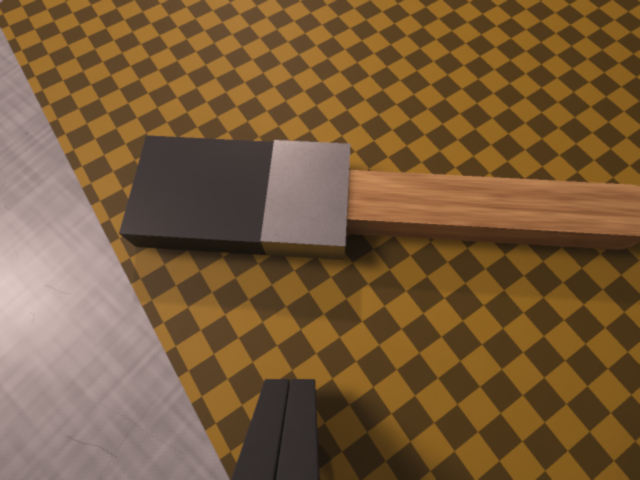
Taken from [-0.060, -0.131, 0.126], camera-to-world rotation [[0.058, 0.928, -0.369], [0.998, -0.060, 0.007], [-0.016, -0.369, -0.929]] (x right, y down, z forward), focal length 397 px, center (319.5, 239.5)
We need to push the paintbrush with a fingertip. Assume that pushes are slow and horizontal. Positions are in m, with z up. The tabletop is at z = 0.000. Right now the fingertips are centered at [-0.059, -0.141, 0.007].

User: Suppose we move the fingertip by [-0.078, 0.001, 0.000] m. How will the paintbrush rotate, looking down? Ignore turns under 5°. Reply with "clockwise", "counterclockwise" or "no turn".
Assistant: clockwise
